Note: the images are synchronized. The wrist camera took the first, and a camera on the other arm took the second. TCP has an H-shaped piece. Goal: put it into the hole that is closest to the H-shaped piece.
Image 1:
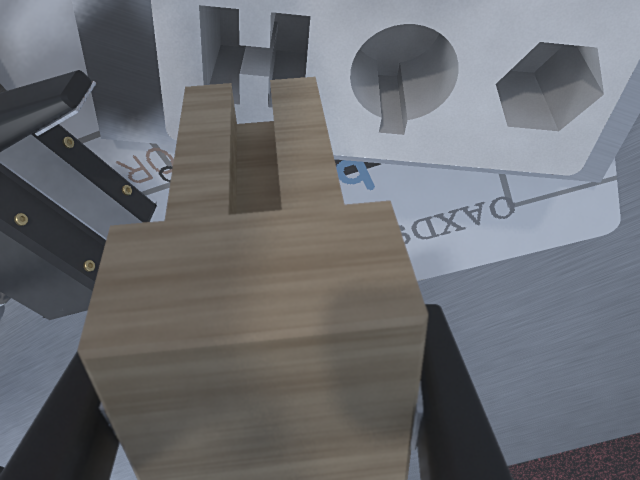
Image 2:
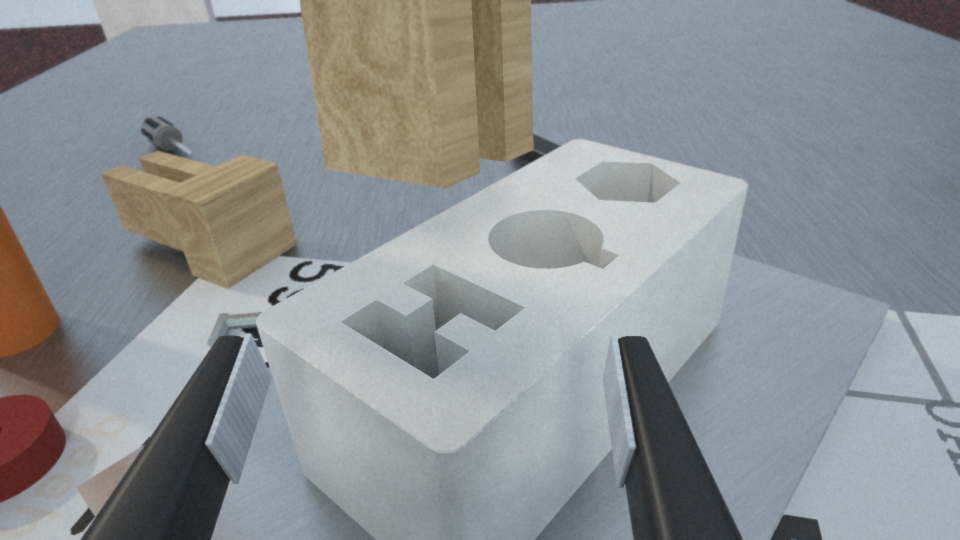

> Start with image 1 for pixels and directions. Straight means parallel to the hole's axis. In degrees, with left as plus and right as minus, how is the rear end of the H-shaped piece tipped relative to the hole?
-5.9°

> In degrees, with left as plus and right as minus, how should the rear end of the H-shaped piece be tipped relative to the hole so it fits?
+5.9°

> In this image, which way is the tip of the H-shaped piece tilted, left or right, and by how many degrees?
Left, 5.9 degrees

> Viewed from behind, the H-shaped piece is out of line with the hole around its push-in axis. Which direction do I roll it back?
Clockwise

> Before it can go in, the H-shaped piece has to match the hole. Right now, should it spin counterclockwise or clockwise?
clockwise

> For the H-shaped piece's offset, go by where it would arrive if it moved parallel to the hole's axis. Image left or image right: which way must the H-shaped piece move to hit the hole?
Image left

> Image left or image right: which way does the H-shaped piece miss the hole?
Image right

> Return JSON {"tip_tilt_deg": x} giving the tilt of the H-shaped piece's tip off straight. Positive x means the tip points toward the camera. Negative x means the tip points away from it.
{"tip_tilt_deg": -7.3}

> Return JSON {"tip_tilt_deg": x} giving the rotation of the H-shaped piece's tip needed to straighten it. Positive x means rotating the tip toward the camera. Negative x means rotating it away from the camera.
{"tip_tilt_deg": 7.3}
